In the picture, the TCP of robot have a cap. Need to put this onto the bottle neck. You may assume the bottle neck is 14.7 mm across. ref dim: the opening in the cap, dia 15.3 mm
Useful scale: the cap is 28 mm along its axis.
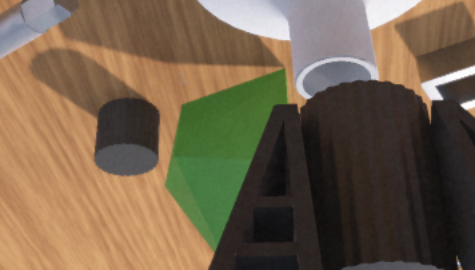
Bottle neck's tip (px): (336, 81)
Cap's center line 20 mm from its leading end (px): (376, 237)
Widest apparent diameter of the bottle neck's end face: 84 px
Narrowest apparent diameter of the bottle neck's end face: 48 px
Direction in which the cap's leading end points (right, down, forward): [0.00, -0.70, 0.71]
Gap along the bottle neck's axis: 10.1 mm
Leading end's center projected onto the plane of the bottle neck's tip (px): (353, 67)
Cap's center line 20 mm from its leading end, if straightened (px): (382, 238)
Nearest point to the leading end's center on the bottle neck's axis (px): (344, 132)
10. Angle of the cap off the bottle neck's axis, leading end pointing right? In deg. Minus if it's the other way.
+2.2
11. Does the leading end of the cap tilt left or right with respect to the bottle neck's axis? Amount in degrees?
Right, 2.2°
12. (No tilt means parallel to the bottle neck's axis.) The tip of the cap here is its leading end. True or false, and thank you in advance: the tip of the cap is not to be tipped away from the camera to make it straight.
True
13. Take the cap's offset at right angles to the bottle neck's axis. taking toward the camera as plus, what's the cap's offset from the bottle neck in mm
+3.6 mm
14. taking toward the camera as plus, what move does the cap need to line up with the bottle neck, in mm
-3.6 mm
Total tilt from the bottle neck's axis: 2.7°
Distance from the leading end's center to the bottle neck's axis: 4.8 mm
